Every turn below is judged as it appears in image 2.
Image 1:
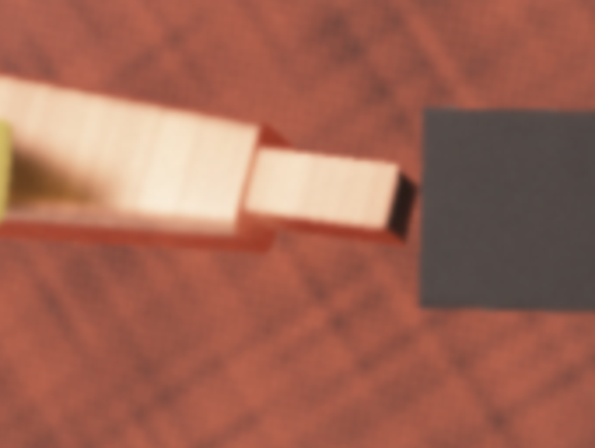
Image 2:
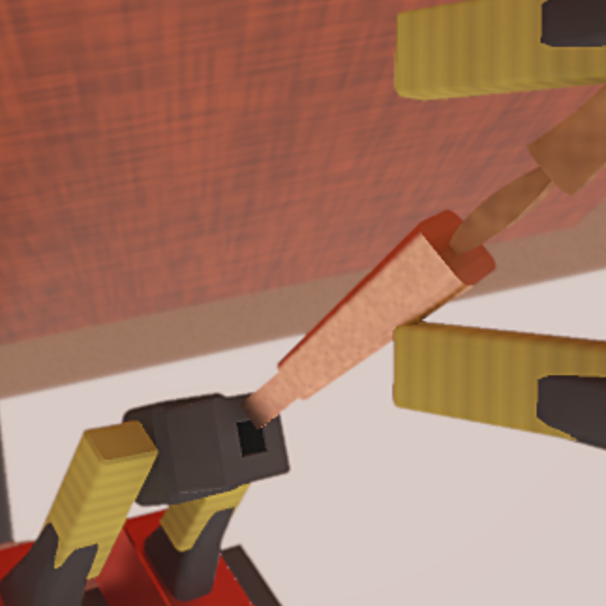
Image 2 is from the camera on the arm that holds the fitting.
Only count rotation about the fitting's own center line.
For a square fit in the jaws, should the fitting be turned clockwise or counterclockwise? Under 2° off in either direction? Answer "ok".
Clockwise
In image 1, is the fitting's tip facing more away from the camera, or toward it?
Toward
